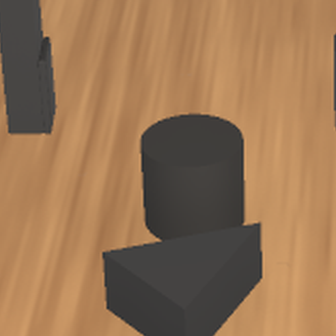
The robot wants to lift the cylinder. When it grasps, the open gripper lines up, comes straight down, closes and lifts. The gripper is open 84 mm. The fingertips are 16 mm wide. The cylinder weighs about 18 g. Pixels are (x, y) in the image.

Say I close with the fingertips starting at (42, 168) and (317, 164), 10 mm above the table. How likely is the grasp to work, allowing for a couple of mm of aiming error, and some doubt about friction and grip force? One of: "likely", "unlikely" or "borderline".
borderline
